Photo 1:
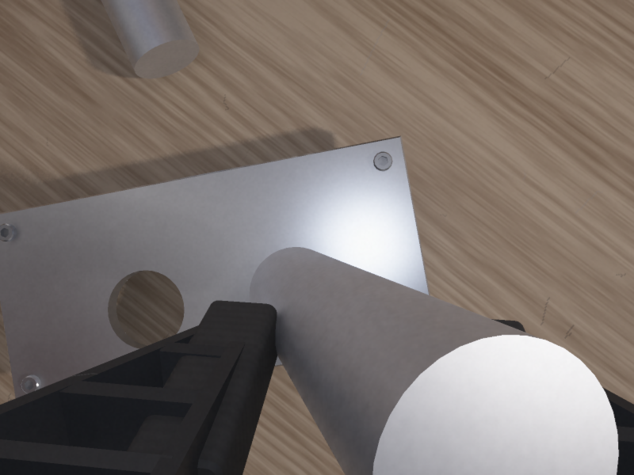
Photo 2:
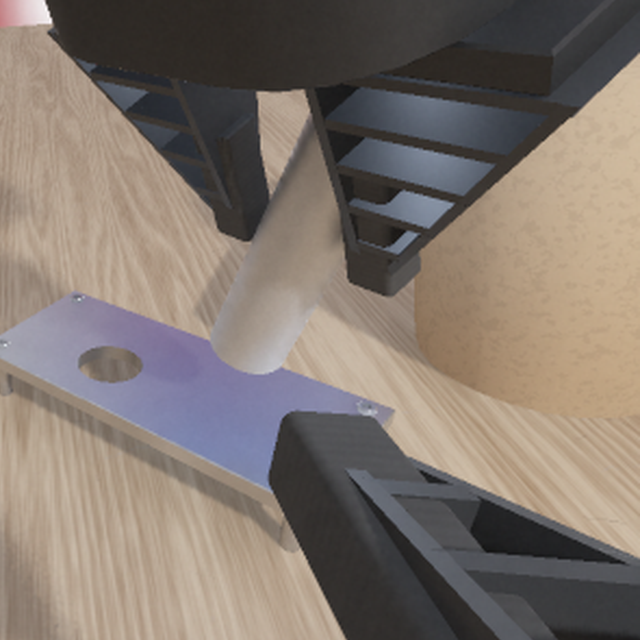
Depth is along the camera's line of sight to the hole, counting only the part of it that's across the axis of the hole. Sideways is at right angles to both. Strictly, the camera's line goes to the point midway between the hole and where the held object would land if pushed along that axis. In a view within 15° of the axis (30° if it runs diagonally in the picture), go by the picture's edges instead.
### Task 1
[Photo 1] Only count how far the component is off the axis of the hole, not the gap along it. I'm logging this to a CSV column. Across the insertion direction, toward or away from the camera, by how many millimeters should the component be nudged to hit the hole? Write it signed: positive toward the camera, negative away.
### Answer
-41

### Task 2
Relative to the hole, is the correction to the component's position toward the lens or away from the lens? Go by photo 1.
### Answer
Away from the lens

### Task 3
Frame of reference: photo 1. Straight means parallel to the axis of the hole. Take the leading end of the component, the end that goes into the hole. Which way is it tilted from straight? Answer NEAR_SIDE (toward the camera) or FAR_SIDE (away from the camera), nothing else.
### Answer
FAR_SIDE

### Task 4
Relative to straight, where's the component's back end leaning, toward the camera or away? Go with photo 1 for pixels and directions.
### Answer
It's leaning toward the camera.

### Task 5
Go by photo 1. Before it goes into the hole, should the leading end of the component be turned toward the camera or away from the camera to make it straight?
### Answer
toward

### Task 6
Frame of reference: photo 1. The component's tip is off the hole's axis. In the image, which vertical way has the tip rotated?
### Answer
Up
